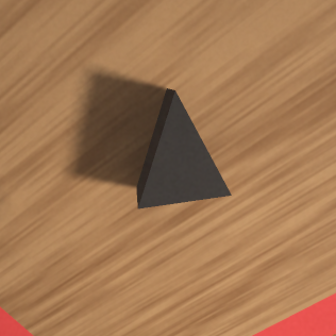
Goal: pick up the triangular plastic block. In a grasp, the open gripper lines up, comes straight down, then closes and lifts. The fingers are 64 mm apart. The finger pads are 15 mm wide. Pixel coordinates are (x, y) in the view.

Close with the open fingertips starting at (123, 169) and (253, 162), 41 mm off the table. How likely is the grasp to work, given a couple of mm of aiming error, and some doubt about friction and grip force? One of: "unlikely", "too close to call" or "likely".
unlikely
